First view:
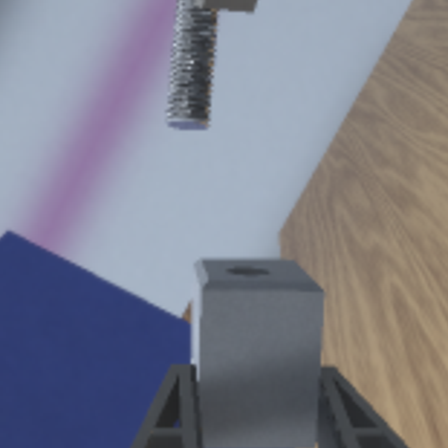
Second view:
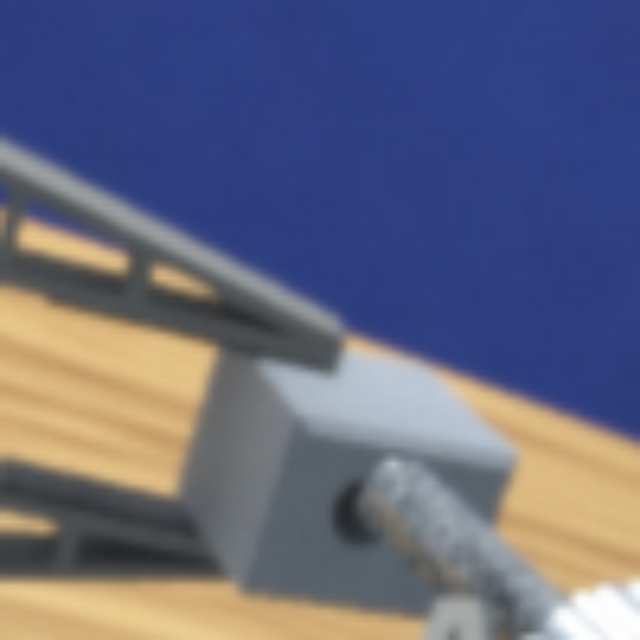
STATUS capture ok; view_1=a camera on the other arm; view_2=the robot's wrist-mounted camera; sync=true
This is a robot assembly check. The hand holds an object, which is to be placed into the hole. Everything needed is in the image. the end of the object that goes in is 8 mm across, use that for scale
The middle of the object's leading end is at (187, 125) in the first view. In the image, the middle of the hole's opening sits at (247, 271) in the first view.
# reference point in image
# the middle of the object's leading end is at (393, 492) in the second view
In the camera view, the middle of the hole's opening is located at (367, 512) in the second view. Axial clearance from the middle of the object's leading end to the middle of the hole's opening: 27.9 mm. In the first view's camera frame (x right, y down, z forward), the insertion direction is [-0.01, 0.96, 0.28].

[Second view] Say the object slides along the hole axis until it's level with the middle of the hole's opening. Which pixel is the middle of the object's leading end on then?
(306, 393)
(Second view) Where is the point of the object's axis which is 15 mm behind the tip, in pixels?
(476, 571)
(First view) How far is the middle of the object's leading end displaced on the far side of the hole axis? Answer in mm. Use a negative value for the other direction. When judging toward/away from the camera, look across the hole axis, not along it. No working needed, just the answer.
-12.6
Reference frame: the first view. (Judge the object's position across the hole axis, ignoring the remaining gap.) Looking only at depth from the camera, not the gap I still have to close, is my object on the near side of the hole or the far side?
It's on the near side.
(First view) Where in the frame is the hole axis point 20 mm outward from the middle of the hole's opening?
(250, 168)
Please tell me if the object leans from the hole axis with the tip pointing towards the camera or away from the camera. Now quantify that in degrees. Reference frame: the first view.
13 degrees towards
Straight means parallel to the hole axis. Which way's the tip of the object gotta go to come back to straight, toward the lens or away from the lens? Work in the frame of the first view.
Away
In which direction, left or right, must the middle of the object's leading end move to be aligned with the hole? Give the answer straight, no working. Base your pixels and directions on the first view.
Right
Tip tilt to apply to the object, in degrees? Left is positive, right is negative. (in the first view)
-3°
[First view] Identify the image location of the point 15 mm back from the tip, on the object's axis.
(194, 45)
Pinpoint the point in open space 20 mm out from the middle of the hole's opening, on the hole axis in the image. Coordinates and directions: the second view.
(430, 588)
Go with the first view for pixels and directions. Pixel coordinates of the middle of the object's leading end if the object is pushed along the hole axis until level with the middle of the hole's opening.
(185, 281)
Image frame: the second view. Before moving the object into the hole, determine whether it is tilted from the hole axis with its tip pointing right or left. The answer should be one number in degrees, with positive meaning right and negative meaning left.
-11
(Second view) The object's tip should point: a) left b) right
b
